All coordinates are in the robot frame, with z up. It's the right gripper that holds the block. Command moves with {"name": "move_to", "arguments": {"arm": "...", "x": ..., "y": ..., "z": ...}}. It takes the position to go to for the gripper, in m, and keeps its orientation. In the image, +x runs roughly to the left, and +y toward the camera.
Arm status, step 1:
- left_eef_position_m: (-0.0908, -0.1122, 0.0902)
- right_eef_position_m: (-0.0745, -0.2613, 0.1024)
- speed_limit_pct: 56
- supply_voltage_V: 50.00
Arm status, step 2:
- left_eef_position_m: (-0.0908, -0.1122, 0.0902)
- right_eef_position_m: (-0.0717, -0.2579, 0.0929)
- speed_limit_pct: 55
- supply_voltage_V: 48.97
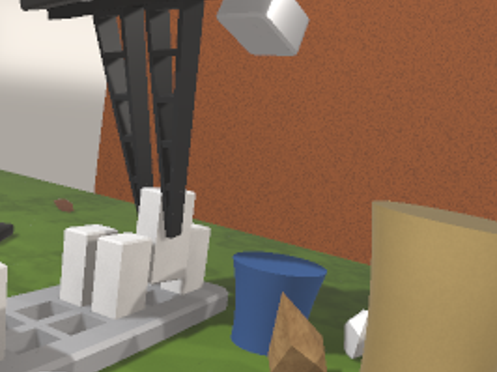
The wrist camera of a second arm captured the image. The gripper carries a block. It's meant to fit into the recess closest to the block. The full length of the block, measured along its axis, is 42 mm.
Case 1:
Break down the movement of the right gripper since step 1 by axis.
(0.0028, 0.0034, -0.0095)
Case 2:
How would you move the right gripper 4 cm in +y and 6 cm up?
{"name": "move_to", "arguments": {"arm": "right", "x": -0.0717, "y": -0.2179, "z": 0.1529}}
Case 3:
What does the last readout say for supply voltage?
48.97 V
